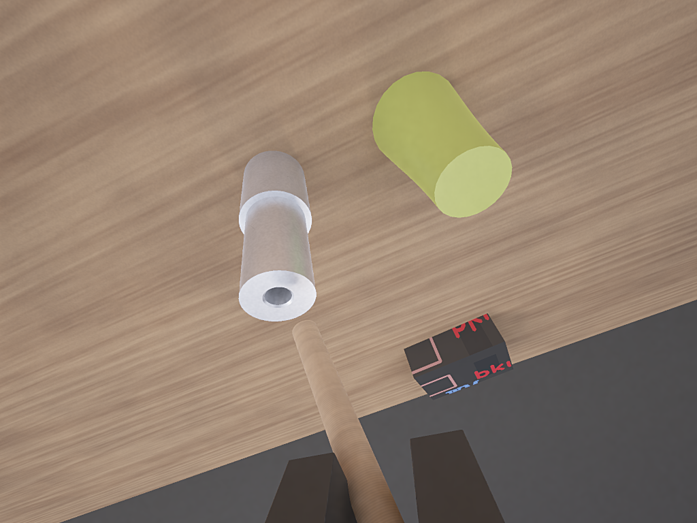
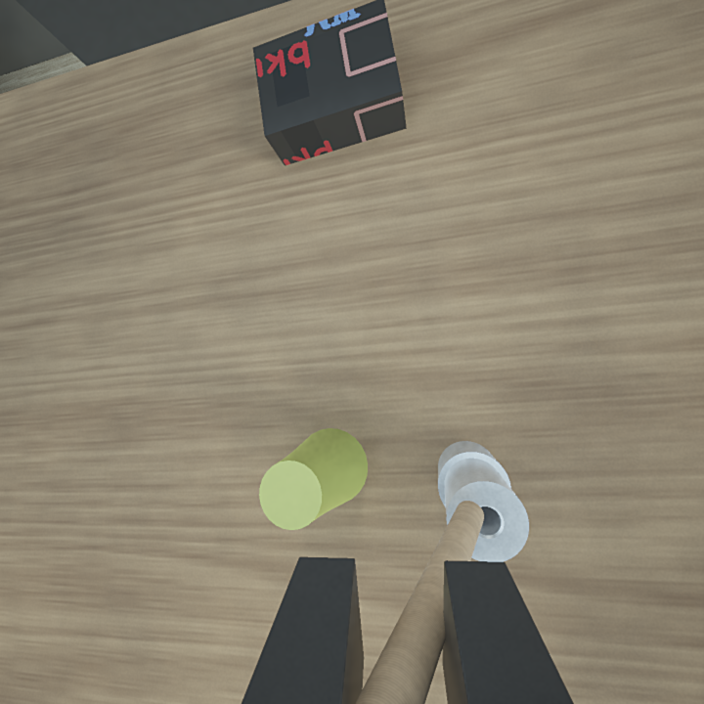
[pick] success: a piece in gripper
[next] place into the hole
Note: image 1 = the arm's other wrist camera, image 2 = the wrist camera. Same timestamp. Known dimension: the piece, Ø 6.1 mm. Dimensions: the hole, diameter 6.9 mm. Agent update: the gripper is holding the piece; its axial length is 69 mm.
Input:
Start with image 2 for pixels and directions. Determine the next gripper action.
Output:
Swing the piece's back end 15° right, pivoting on its tip. Move the piece 3.2 mm right and 5.4 mm away from the camera. Then guide it straight in.
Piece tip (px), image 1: (304, 329)
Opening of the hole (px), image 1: (278, 297)
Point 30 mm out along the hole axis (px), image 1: (282, 418)
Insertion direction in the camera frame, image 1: [-0.17, -0.67, 0.73]
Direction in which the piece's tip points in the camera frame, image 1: [-0.36, -0.49, 0.79]
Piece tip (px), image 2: (469, 514)
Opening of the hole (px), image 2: (486, 521)
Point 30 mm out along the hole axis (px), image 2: (510, 583)
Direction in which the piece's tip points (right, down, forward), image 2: [0.45, -0.01, 0.89]
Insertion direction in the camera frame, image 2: [0.23, 0.11, 0.97]
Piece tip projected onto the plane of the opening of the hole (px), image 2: (466, 502)
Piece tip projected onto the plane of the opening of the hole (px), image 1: (301, 301)
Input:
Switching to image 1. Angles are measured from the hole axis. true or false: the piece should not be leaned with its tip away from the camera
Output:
true
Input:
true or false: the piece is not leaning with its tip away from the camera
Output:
false
